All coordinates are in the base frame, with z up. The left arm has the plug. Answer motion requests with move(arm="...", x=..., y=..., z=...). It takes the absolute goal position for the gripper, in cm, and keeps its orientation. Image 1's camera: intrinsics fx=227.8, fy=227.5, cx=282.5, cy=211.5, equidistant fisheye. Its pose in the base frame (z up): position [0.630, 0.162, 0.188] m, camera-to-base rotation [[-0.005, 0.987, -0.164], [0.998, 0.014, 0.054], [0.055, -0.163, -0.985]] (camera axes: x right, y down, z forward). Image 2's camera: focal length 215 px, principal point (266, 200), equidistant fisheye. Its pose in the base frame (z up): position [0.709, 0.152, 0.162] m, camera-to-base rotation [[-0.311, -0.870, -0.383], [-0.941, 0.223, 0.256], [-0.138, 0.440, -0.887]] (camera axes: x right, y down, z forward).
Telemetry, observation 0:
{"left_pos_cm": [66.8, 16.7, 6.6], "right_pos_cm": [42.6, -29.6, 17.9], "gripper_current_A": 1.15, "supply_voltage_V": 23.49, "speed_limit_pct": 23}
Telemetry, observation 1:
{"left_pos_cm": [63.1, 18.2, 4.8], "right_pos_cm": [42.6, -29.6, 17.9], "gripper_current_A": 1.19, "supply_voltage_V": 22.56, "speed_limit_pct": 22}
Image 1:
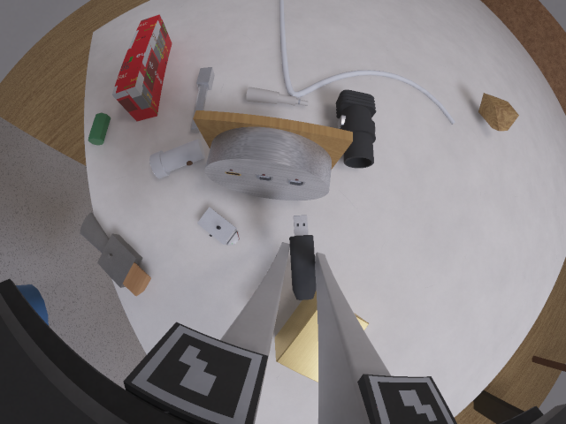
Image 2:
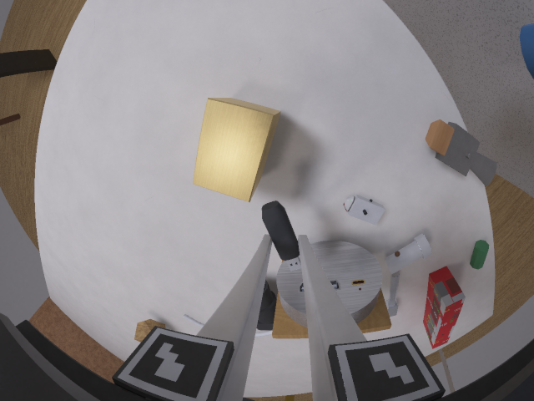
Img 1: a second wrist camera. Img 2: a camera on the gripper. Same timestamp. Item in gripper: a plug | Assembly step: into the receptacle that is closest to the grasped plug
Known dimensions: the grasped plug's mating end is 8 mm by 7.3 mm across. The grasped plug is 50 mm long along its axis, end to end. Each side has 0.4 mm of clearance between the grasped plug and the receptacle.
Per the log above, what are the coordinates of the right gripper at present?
[42.6, -29.6, 17.9]
